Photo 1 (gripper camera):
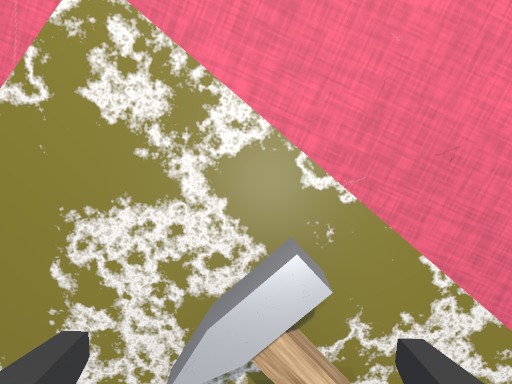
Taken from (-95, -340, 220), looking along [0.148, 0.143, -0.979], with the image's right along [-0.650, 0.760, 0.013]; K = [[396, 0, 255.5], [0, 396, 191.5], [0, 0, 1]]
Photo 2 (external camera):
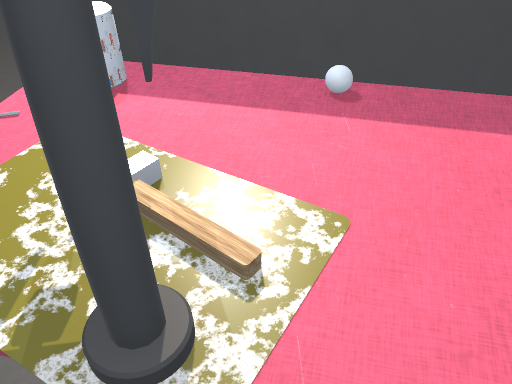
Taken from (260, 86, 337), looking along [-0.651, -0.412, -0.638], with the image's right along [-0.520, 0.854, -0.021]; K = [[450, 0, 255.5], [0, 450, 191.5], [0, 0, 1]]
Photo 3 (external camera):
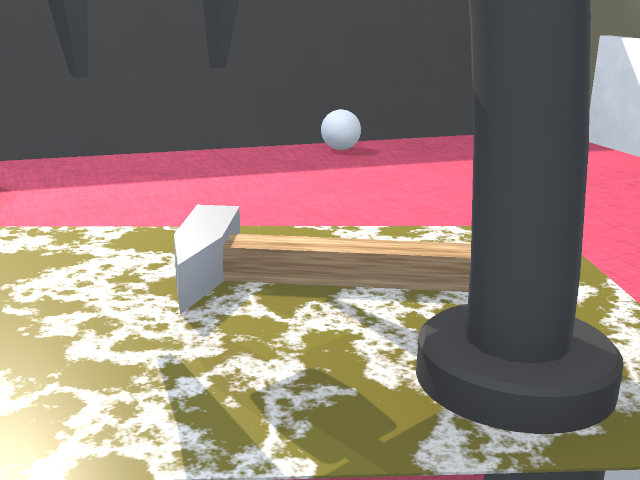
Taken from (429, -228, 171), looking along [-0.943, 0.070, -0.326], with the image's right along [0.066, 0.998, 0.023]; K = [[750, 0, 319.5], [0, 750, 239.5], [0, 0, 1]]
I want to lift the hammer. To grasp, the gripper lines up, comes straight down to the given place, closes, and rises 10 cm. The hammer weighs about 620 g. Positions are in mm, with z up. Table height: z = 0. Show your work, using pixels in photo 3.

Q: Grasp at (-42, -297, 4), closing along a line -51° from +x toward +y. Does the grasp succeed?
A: Open fingertips: (99, 261) and (217, 233)
Their height above the table: 4 mm
Way in: clear.
The fingers overlap it by 21 mm from their tips.
They only catch its edge, so the first finger pushes it aside.
Answer: No
